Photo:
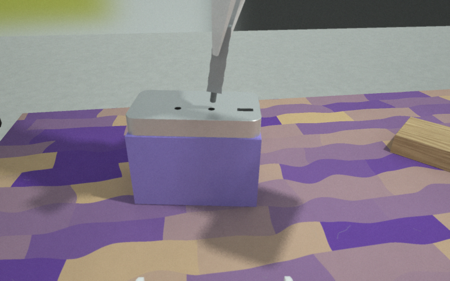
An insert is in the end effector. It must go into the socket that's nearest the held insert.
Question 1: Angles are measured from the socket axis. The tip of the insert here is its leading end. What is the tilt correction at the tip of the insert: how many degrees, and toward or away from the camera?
9° toward the camera
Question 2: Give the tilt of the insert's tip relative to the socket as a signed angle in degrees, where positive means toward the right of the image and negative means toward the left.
-7°
